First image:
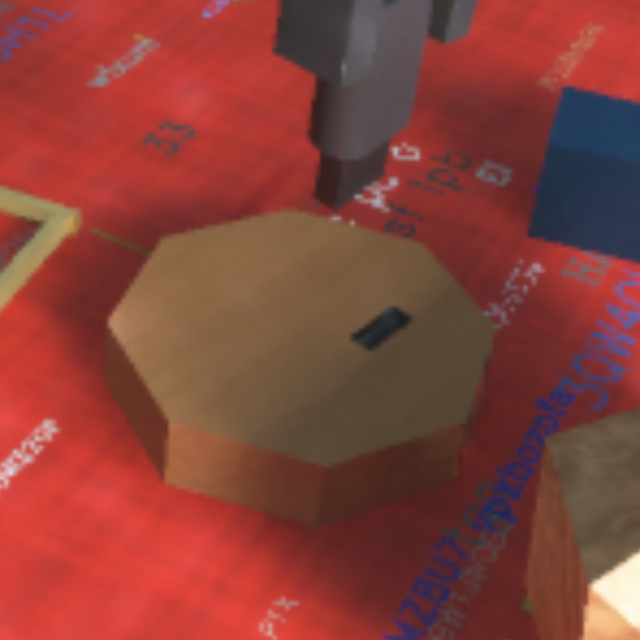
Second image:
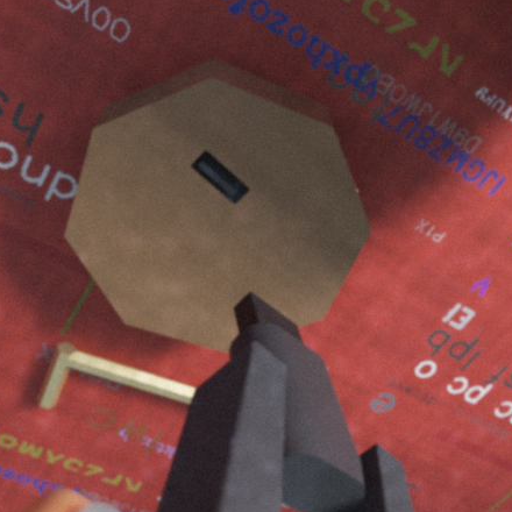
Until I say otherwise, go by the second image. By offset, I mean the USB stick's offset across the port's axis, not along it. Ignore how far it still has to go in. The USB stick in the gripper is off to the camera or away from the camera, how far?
Away from the camera, 10 mm.
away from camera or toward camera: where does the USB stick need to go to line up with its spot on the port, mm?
toward camera, 10 mm
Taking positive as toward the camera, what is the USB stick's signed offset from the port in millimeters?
-10 mm
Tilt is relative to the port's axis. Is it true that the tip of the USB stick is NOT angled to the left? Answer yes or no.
no
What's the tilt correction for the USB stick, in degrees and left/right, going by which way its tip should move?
8° right
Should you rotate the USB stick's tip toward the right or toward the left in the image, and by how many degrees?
Toward the right, 8°
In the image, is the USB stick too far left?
No
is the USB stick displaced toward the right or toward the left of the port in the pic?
toward the right
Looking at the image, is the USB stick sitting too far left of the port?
No
